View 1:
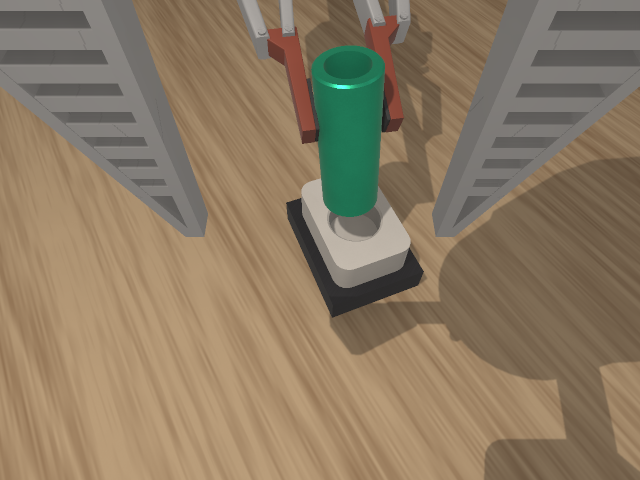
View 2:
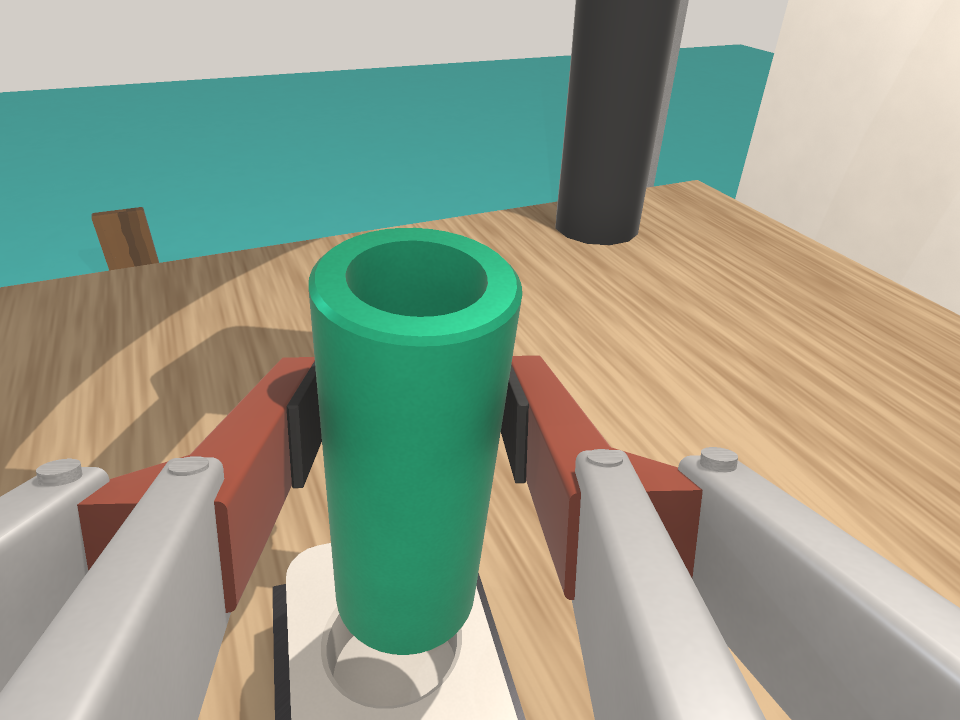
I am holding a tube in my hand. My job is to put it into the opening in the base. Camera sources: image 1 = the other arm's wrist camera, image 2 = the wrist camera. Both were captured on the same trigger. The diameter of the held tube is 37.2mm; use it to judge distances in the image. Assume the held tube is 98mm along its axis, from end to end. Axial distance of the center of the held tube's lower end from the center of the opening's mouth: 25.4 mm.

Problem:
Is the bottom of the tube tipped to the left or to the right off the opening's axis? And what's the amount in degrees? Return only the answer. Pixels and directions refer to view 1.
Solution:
Right, 4 degrees

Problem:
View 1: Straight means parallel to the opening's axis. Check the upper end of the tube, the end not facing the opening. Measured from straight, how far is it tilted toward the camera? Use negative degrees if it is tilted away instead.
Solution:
-2°

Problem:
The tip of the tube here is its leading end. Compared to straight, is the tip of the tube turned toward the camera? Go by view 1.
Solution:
Yes
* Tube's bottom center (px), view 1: (350, 195)
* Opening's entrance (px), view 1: (354, 218)
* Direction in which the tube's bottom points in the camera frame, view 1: [0.07, 0.59, 0.81]
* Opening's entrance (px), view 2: (392, 637)
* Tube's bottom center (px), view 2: (406, 587)
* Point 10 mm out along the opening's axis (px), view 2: (390, 617)
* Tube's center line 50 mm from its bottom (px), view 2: (410, 462)
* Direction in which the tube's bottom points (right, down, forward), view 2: [-0.09, 0.77, 0.63]
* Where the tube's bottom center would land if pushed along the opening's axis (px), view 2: (409, 640)
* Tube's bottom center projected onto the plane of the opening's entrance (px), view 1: (347, 217)

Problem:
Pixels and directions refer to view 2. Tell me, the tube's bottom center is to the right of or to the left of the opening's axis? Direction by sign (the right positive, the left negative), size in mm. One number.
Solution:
+5.0

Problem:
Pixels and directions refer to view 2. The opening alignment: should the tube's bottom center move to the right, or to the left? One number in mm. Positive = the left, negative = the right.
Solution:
+5.0
